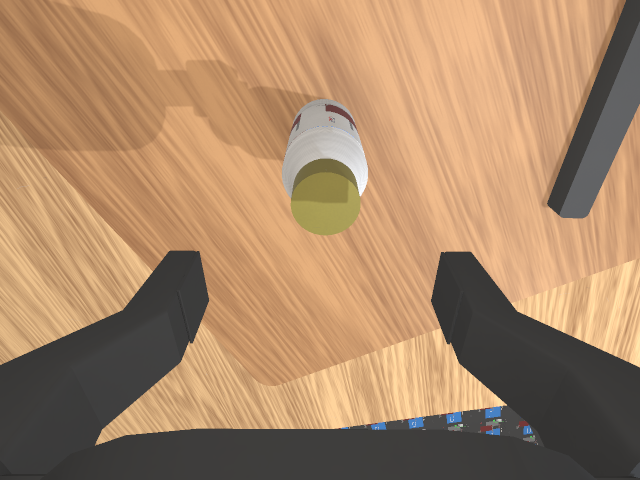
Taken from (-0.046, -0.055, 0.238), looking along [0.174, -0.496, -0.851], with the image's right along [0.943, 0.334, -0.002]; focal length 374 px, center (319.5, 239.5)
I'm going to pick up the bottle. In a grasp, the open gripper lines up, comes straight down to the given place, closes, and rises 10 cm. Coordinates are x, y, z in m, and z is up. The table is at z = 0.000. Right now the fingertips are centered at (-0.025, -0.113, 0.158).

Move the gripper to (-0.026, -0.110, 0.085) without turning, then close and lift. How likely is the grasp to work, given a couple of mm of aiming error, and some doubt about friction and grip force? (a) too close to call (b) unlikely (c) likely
a
